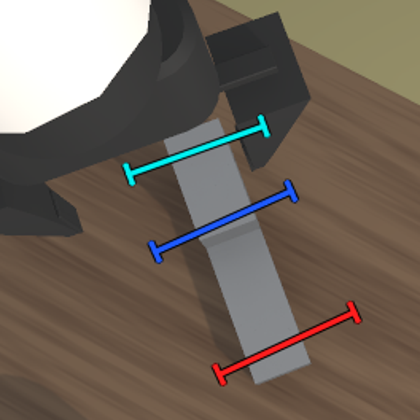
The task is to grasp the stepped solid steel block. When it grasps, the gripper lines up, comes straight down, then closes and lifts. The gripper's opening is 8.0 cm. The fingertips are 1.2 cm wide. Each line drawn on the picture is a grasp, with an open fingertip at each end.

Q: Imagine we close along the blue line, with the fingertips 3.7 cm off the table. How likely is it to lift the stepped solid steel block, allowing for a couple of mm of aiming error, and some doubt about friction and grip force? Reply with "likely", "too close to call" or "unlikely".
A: likely
